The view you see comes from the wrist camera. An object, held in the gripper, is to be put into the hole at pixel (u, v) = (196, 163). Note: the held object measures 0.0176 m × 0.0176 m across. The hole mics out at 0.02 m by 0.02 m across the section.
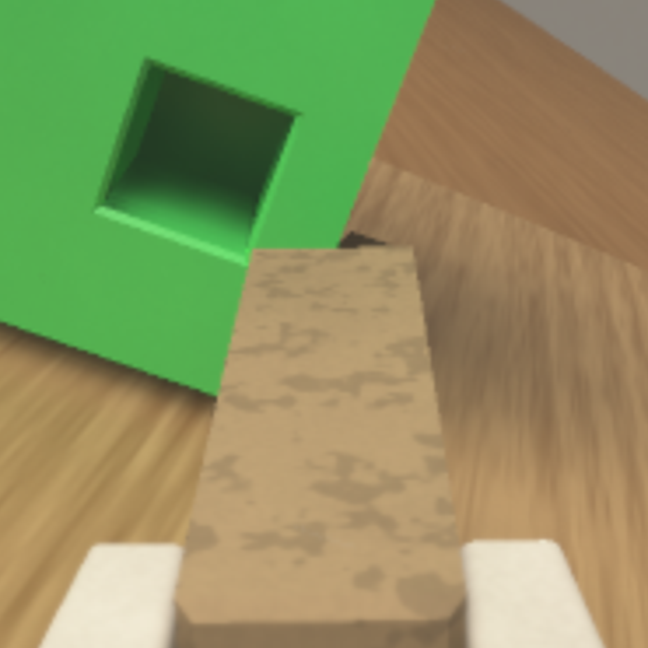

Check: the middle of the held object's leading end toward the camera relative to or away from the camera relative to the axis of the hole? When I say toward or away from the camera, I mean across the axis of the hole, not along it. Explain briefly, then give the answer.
Tip at (333, 321), hole at (196, 163)
Gap along the axis ≈ 29.3 mm
Pushed straight in, it lands at (338, 247)
Its miss has a component of 49.1 px away from the camera
Scale that way ≈ 7.43 px/mm
Offset = 49.1 / 7.43 = 6.6 mm
Answer: Away

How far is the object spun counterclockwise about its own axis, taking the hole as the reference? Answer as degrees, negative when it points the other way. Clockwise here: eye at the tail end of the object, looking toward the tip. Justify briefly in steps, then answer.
Across its tip, its midline runs from (265, 322) to (401, 320)
Matched to the hole, that would run from (269, 298) to (397, 343)
So it's rolled about 21° counterclockwise
Answer: 21

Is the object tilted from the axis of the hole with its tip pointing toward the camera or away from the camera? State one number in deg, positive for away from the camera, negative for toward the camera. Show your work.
If it were straight, the object would be seen about 19° from end-on
It's seen about 18° from end-on
Its tail end leans 19 - 18 = 1° toward the camera, so its tip points away from the camera
Answer: 1

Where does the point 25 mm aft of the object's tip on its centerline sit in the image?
(331, 401)

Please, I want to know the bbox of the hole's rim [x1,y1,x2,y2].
[100, 65, 295, 258]

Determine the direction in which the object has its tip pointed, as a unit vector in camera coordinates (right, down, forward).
[-0.08, -0.37, 0.93]

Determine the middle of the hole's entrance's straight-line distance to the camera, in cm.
19.0 cm

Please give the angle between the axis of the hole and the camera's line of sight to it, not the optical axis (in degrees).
14

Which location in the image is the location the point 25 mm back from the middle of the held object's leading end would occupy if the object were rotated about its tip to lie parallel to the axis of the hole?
(329, 406)

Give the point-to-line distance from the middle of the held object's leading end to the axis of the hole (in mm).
21.6
